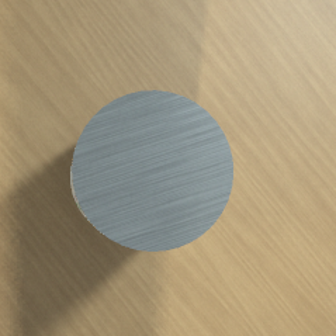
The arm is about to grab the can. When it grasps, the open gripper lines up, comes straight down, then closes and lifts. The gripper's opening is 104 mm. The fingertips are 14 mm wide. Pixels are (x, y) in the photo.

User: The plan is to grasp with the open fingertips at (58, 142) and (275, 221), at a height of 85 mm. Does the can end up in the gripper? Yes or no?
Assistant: Yes
